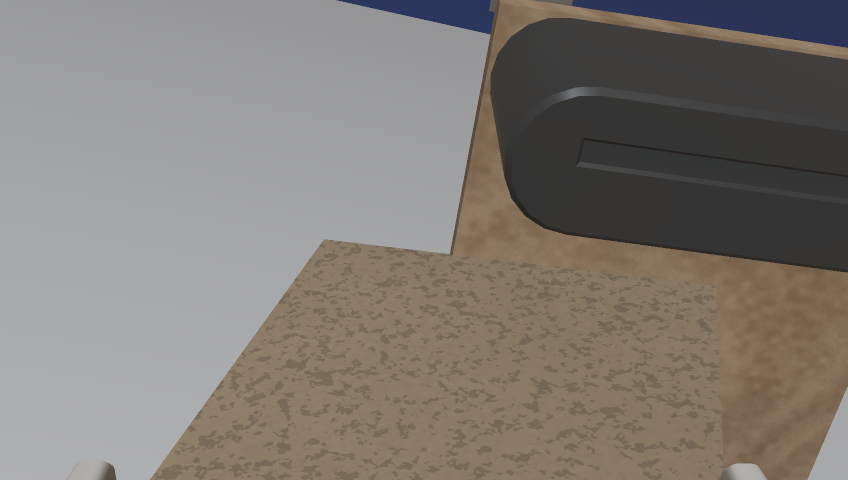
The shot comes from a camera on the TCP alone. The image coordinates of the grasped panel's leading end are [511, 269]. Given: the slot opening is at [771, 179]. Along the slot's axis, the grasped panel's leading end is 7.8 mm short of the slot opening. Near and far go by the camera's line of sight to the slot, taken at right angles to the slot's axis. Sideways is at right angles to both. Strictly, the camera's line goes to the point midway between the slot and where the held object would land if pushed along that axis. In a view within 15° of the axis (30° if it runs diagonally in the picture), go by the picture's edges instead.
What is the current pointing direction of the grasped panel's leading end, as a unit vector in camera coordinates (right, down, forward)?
[0.23, -0.44, 0.87]
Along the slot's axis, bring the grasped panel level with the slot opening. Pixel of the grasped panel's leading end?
[506, 238]
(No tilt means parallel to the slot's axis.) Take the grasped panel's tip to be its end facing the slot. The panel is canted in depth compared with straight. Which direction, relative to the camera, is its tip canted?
Away from the camera
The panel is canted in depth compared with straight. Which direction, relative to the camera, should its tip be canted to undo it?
Toward the camera
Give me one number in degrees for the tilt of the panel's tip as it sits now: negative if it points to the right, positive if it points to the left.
-12°
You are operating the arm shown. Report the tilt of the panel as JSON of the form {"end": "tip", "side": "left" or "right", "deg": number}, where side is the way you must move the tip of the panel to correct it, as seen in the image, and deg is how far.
{"end": "tip", "side": "left", "deg": 12}
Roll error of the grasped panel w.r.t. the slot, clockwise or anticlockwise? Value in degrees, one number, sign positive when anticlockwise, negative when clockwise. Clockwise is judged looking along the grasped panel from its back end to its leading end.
8
